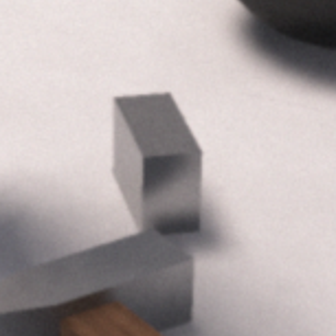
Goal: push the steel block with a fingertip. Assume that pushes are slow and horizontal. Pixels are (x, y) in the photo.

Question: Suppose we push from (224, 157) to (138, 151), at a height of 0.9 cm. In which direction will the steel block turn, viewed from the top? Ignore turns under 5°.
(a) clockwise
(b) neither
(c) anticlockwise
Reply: c
